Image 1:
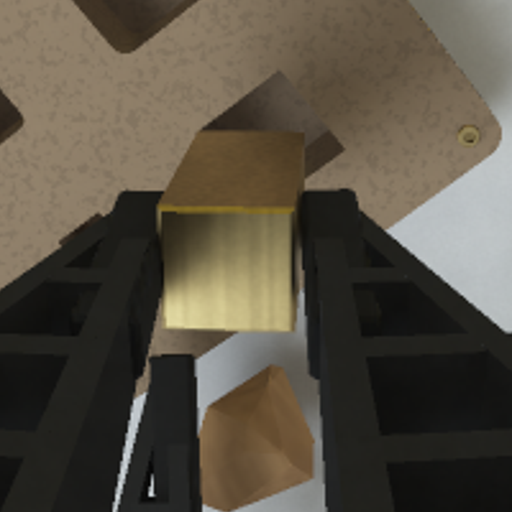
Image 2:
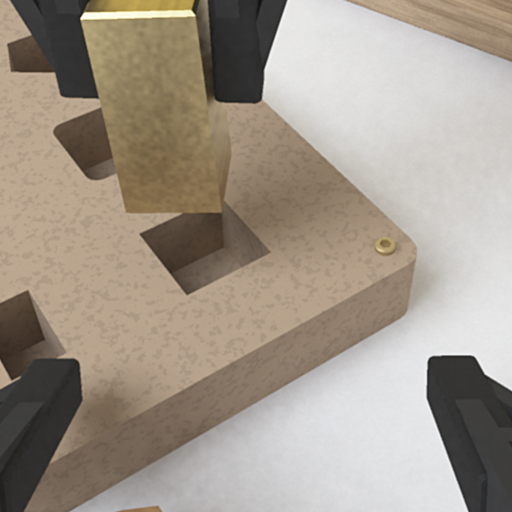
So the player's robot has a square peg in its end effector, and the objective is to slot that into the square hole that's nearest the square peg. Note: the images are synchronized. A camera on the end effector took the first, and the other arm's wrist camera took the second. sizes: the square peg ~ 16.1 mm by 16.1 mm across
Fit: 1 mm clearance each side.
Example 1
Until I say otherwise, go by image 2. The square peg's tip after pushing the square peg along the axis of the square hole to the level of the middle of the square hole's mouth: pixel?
[188, 245]
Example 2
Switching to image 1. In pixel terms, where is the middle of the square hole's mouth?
[270, 141]
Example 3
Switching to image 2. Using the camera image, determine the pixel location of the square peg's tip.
[181, 184]
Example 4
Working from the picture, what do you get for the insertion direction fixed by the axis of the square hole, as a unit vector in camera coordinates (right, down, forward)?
[0.02, 0.68, 0.73]
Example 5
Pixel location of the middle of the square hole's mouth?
[204, 243]
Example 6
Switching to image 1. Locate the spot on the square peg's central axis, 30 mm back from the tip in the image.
[232, 251]
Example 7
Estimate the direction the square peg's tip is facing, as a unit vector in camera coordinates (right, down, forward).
[0.08, -0.16, 0.98]
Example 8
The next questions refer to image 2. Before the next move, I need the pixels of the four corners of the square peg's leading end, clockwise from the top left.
[146, 158], [228, 157], [219, 212], [130, 213]
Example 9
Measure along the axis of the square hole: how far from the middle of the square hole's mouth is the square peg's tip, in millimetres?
15.9 mm
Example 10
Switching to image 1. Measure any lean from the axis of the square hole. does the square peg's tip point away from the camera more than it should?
yes
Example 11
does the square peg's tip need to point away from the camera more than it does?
no
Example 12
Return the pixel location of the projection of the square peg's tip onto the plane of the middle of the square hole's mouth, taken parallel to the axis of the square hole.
[254, 146]
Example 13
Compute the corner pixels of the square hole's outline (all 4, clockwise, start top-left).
[195, 133], [279, 69], [345, 149], [262, 210]
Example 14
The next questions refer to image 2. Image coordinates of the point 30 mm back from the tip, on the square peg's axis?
[154, 29]
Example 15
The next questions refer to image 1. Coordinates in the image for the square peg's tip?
[251, 181]
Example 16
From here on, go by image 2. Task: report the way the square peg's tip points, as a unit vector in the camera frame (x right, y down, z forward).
[0.07, 0.74, 0.67]
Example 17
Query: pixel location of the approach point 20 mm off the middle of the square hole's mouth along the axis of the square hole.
[196, 164]
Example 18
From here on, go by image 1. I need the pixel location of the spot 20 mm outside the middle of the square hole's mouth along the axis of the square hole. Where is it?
[270, 185]
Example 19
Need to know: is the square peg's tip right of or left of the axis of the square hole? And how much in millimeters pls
Left, 2.8 mm
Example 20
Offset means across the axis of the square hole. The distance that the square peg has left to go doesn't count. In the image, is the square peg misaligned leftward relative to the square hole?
Yes
